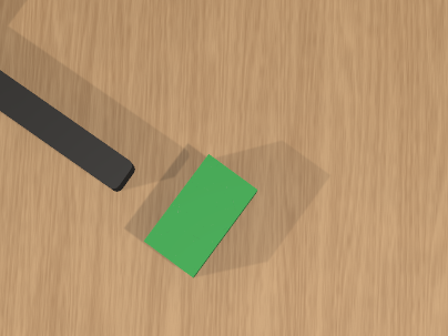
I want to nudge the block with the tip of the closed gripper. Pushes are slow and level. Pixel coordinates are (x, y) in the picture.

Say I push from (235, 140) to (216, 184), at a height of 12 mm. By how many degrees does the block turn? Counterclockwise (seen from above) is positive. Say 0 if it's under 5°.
0
